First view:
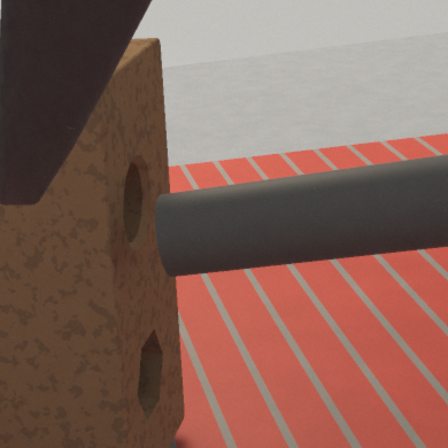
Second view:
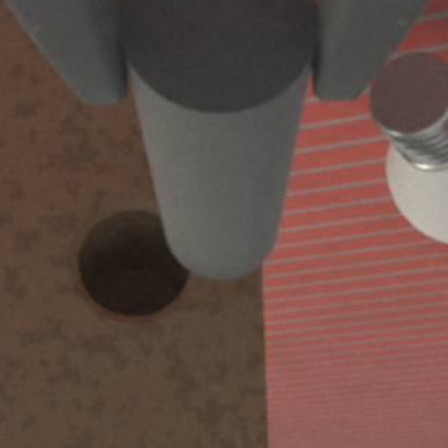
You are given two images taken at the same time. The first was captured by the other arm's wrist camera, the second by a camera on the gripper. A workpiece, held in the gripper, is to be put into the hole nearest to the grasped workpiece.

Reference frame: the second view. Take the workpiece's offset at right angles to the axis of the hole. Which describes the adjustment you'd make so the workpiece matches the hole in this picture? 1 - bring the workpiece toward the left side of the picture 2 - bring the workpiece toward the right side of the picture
1

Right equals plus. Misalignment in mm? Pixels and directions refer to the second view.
16.1 mm

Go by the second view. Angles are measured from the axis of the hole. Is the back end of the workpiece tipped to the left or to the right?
left

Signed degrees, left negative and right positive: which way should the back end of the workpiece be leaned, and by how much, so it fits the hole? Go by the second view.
+4°

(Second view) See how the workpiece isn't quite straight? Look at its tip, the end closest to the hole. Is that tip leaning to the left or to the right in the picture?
Right

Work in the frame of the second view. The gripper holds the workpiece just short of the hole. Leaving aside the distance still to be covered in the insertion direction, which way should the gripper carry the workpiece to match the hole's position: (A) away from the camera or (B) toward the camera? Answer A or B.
B

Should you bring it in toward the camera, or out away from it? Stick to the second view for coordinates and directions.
In toward the camera

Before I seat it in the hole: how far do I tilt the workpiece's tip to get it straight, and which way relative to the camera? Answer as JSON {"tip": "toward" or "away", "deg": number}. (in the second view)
{"tip": "toward", "deg": 8}

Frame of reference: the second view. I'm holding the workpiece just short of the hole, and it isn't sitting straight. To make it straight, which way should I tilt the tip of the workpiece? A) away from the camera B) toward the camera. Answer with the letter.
B

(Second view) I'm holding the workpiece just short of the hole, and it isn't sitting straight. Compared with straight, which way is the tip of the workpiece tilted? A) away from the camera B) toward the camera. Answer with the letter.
A
